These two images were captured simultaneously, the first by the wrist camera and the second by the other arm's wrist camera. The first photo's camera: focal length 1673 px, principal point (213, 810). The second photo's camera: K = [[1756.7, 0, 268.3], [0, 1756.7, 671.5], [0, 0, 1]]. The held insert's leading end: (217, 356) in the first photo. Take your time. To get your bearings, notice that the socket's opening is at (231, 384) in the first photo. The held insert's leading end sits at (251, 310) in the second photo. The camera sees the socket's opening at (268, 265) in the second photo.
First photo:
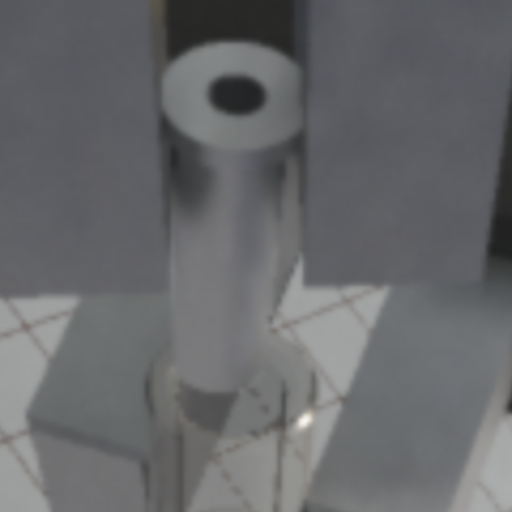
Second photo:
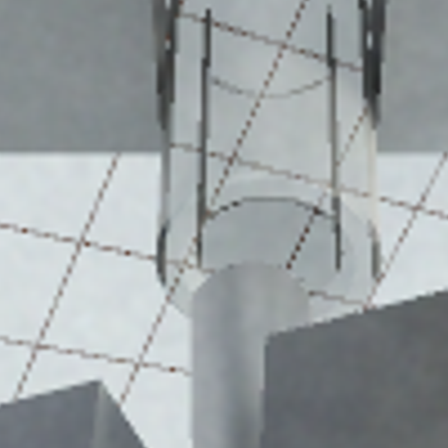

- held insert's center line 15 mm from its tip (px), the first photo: (226, 229)
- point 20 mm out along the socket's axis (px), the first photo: (235, 219)
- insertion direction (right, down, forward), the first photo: [-0.01, 0.45, 0.89]
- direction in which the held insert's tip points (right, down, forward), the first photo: [-0.05, 0.45, 0.89]
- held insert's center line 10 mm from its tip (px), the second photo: (256, 413)
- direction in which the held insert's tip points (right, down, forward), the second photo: [-0.04, -0.81, 0.59]
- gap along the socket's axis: 3.9 mm
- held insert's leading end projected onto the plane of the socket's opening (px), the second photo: (251, 271)
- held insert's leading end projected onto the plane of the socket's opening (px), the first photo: (217, 385)
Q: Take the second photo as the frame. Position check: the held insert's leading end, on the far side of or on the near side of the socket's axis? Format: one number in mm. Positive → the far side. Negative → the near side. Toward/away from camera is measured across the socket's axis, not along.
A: 0.6
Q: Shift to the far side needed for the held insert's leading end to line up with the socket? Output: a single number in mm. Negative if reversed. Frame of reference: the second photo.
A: -0.6
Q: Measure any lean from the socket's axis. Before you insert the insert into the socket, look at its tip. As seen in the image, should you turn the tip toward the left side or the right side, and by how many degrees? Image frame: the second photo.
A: The right side, 2 degrees
